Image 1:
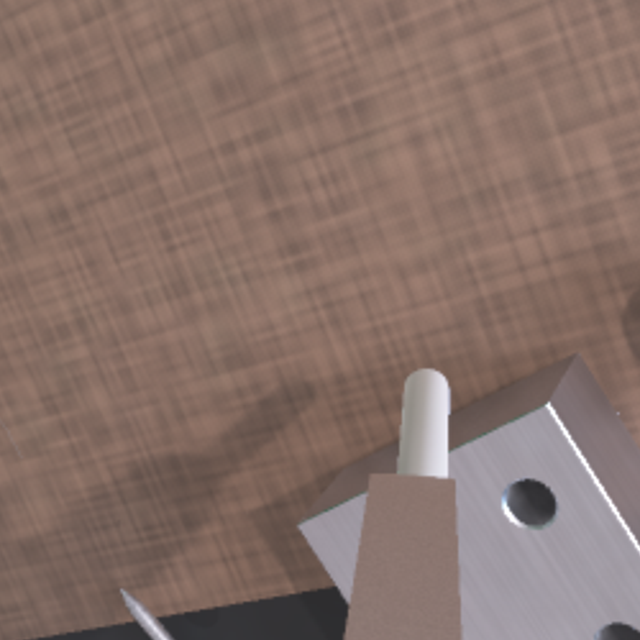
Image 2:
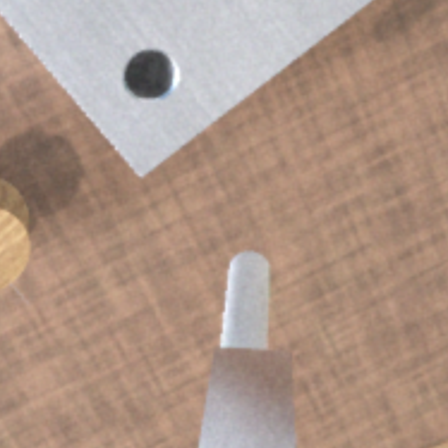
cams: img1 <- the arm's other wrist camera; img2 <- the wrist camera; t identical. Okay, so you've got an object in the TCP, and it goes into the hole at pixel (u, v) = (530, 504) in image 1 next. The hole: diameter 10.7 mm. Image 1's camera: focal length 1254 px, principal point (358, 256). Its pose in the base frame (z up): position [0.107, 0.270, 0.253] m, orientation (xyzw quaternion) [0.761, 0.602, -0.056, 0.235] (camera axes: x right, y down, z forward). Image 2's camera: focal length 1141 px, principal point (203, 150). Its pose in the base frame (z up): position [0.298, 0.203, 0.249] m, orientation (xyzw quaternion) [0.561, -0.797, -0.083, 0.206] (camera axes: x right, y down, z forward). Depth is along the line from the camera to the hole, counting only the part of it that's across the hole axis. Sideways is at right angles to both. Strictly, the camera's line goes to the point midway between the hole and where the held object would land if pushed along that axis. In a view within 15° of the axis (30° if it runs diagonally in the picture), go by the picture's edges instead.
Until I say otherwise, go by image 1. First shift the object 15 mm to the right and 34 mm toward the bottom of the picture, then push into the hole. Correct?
Not yet. Swing the object's rear end 18 deg to the left, pivoting on its leading end. Then make that move, and slide it straight in.
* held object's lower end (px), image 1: (426, 386)
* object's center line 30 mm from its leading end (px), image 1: (423, 469)
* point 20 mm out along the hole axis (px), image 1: (504, 553)
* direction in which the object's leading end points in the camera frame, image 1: [0.07, -0.34, 0.94]
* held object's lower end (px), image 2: (249, 267)
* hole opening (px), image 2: (150, 76)
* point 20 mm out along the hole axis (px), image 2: (170, 107)
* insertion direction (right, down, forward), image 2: [-0.24, -0.36, 0.90]
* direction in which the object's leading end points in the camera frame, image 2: [0.07, -0.34, 0.94]
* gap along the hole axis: 25 mm
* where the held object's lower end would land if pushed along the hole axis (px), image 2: (219, 217)
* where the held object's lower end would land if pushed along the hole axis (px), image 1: (465, 339)
